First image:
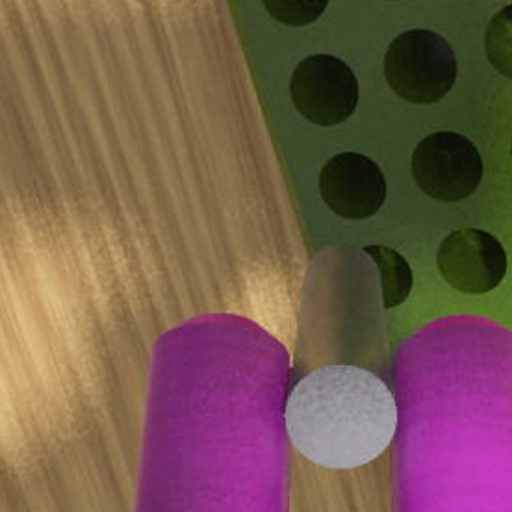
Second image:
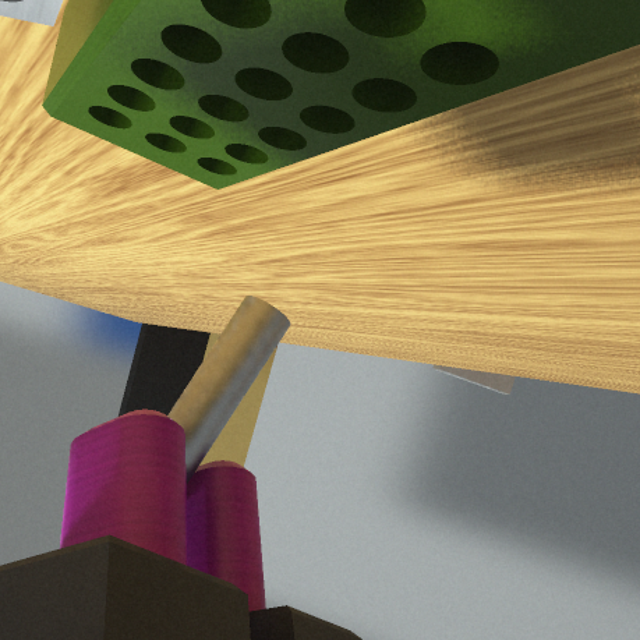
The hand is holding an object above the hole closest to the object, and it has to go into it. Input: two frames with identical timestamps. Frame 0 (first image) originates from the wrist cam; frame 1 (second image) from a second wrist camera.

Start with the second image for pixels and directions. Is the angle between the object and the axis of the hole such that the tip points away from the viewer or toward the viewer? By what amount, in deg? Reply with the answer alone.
8° away
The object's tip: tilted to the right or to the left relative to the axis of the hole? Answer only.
Right
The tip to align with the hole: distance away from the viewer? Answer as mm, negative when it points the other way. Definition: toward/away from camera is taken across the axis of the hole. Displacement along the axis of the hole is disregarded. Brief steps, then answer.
The second image: tip at [267, 311], hole at [315, 53]
The first image: tip at [342, 281], hole at [446, 167]
Let g be the gap along the axis, d the offset away from the second image's camera, and s the offset to the right in the second image
s ≈ 2.9 mm
In the second image it looks 28.4 mm out along the axis: 0.88 g + 0.48 d - 0.01 s = 28.4
In the first image it looks -1.4 mm across the axis (right is positive): -0.99 d - 0.16 s = -1.4
Solving: g = 31.8 mm, d = 0.9 mm
=> -0.9
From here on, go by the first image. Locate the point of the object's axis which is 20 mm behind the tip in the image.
[341, 353]
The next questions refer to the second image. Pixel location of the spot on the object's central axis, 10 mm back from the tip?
[225, 375]
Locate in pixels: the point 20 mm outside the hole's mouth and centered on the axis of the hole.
[271, 213]
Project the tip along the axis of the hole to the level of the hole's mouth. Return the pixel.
[336, 63]
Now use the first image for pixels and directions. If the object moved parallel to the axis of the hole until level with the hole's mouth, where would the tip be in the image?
[423, 177]
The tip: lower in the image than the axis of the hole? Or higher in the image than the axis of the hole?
Lower
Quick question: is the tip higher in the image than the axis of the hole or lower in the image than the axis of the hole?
Lower
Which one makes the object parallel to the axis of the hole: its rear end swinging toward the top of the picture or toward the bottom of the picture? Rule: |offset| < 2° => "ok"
Down
